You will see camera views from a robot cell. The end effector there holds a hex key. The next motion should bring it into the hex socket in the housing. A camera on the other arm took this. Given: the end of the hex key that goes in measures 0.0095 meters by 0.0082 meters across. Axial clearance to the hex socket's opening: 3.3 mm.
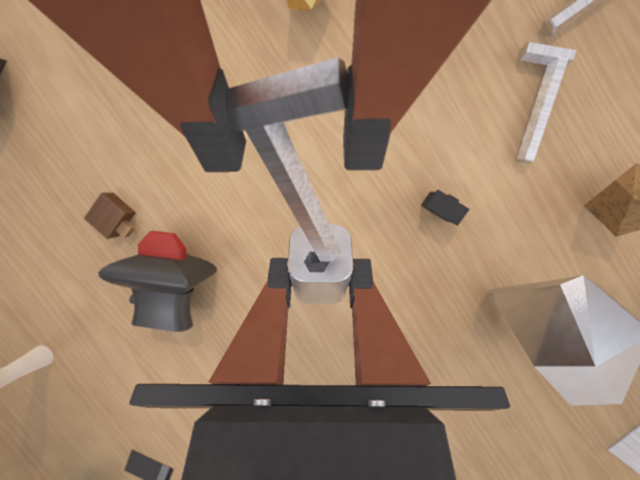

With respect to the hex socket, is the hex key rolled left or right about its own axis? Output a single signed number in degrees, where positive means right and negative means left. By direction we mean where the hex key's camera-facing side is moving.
-9
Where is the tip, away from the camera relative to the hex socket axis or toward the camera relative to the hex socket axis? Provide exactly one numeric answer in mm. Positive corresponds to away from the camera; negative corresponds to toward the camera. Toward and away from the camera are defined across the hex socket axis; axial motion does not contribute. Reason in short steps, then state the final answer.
Tip at (329, 252), hex socket at (316, 261)
Gap along the axis ≈ 3.3 mm
Pushed straight in, it lands at (328, 256)
Its miss has a component of 4.7 px away from the camera
Scale that way ≈ 2.42 px/mm
Offset = 4.7 / 2.42 = 1.9 mm
=> 1.9
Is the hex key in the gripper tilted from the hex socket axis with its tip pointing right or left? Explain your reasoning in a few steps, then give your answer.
Tip at (329, 252)
50 mm back along its center line: (267, 132)
If it were straight, that would be at (336, 145)
The difference has a component of 71.3 px left
At about 4.6 px/mm, that's 71.3 / 4.6 = 15.5 mm
Its tail end leans asin(15.5 / 50) = 18° that way, so its tip points right
=> right
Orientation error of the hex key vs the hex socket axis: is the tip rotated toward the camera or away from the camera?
toward
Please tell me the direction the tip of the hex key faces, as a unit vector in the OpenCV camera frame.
[0.30, 0.58, 0.75]
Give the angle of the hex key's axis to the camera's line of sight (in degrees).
38°
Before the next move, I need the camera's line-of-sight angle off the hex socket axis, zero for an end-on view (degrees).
24°
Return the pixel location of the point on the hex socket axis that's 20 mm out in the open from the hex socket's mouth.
(316, 234)
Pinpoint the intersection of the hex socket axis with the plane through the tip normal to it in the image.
(316, 257)
